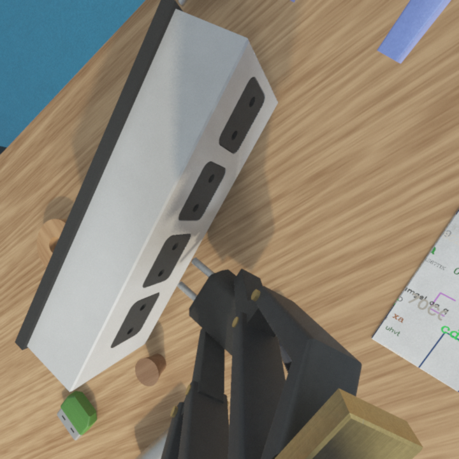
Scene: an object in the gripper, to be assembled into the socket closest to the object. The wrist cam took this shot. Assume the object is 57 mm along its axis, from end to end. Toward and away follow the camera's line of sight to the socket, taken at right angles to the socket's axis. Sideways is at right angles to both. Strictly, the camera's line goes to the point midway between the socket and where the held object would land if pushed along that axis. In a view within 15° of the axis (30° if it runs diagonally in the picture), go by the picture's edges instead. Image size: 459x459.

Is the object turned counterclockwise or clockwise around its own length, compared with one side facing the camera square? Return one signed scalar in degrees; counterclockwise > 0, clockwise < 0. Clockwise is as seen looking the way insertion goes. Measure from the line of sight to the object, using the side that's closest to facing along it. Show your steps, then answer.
Across its tip, its midline runs from [177, 286] to [195, 257]
Square to the camera, that would run from [173, 286] to [198, 257]
So it's rolled about 29° counterclockwise
Final answer: +29

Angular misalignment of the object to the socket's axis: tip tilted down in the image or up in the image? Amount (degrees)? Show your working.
Tip at [186, 271]
30 mm back along its center line: [222, 303]
If it were straight, that would be at [224, 300]
The difference has a component of 3.5 px down in the image
At about 1.73 px/mm, that's 3.5 / 1.73 = 2.0 mm
Its back end leans asin(2.0 / 30) = 4° that way, so its tip points up in the image
Final answer: up, 4°

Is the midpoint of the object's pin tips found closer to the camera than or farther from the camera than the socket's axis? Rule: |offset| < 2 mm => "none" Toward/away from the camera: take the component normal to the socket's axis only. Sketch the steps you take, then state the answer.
Tip at [186, 271], socket at [168, 259]
Gap along the axis ≈ 9.7 mm
Pushed straight in, it lands at [174, 263]
Its miss has a component of 7.1 px farther from the camera
Scale that way ≈ 0.62 px/mm
Offset = 7.1 / 0.62 = 11.5 mm
Final answer: farther
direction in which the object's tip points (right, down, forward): [-0.76, -0.57, 0.32]
